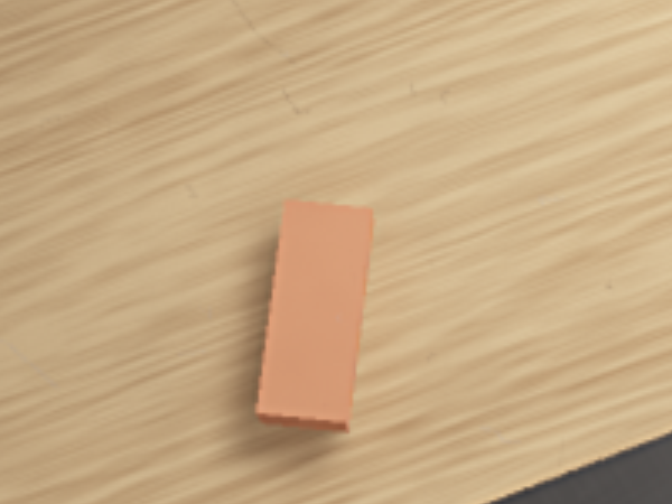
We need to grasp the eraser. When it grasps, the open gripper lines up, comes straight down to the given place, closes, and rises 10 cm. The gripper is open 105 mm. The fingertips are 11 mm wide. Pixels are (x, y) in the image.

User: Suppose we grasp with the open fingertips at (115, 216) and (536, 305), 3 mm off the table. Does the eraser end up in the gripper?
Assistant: Yes
